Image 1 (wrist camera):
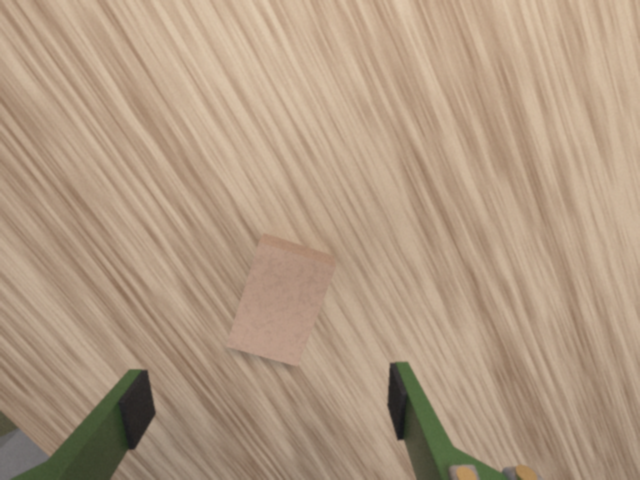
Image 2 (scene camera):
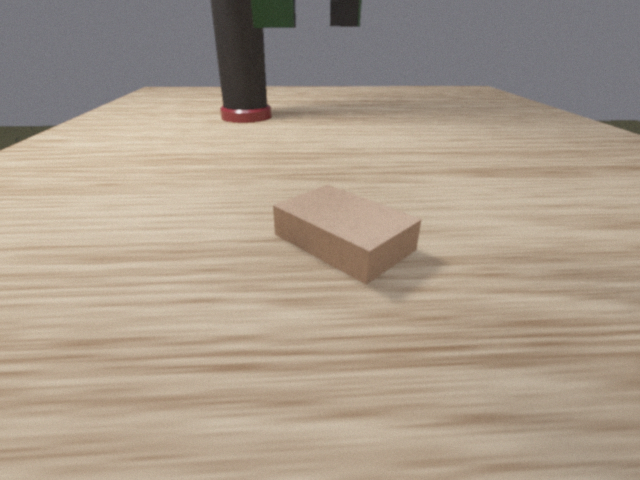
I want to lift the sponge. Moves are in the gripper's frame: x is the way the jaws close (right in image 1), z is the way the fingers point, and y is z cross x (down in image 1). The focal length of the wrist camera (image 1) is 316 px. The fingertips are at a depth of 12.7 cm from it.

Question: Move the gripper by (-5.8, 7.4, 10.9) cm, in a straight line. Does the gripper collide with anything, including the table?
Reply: No.

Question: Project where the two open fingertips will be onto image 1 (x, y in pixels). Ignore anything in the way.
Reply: (160, 368) and (279, 365)
